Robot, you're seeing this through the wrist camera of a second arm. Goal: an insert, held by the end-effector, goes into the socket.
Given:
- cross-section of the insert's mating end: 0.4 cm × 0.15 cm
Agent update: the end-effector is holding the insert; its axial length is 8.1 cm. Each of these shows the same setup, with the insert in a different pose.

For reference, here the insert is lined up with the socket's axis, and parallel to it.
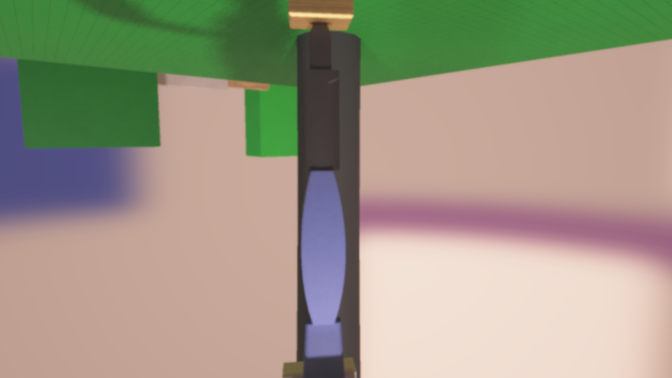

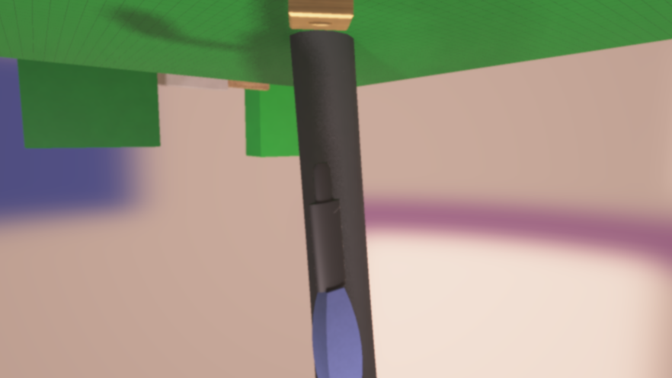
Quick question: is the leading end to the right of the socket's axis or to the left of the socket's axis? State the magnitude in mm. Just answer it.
0.1 mm left
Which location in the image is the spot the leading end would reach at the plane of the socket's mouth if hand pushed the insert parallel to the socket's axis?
(319, 29)
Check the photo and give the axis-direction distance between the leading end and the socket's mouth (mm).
25.8

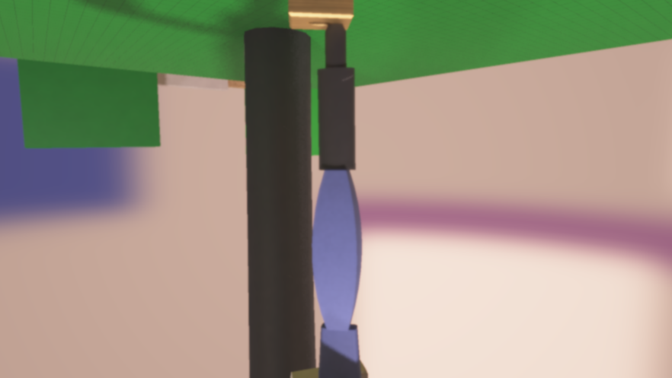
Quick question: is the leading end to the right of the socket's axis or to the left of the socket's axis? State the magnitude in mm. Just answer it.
2.8 mm right
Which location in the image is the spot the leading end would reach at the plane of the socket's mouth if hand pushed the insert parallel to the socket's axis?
(335, 23)
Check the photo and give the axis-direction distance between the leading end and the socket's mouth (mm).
0.2

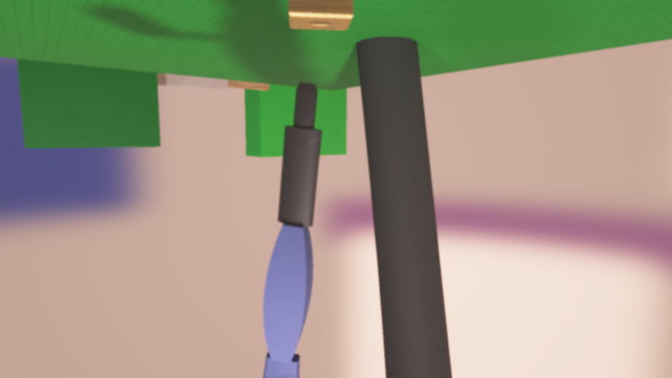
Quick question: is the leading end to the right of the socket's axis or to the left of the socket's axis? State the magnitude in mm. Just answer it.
2.4 mm left
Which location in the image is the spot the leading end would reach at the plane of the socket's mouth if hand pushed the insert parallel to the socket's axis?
(306, 18)
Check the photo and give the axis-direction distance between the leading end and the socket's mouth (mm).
11.1

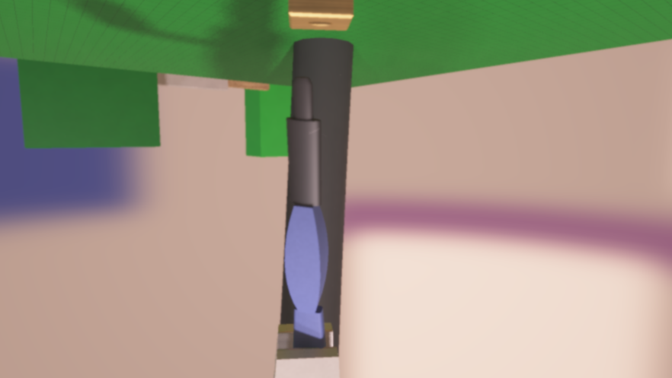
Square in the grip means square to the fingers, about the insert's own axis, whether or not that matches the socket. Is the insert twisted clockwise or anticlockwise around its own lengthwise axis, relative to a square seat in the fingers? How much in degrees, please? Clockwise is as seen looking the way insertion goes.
20 deg anticlockwise
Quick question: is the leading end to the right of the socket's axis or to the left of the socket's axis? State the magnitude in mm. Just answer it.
3.4 mm left
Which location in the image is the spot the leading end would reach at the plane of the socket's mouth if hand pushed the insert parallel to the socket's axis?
(301, 23)
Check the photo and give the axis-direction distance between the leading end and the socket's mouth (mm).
9.7

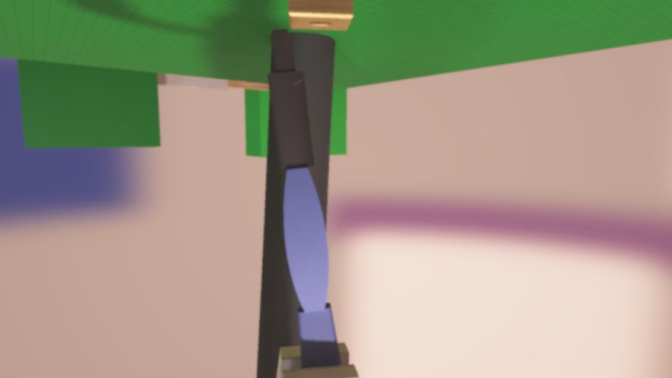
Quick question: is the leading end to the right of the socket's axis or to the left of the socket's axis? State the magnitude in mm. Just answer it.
7.4 mm left
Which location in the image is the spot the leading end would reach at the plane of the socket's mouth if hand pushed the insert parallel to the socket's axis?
(280, 28)
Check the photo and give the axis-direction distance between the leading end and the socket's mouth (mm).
0.3

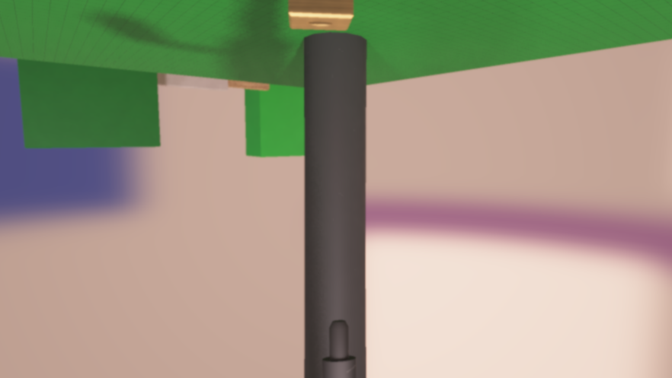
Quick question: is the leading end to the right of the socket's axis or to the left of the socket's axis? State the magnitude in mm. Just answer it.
3.1 mm right
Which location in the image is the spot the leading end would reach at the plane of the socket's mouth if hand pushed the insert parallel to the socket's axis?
(337, 26)
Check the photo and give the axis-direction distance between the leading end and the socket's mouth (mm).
58.0

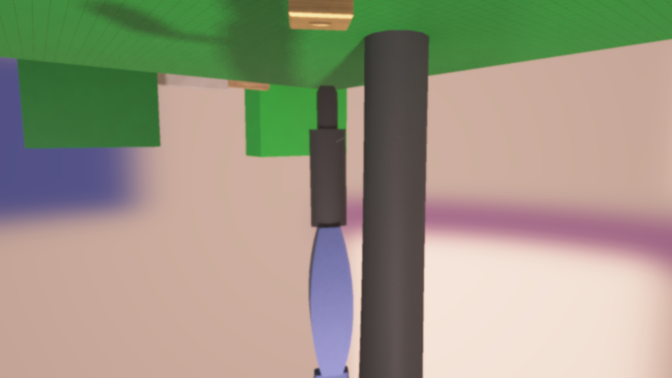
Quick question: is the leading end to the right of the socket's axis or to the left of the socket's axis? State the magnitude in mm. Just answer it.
1.2 mm right
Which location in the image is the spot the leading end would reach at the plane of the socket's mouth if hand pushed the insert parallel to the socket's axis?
(326, 23)
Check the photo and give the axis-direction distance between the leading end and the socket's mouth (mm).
11.2
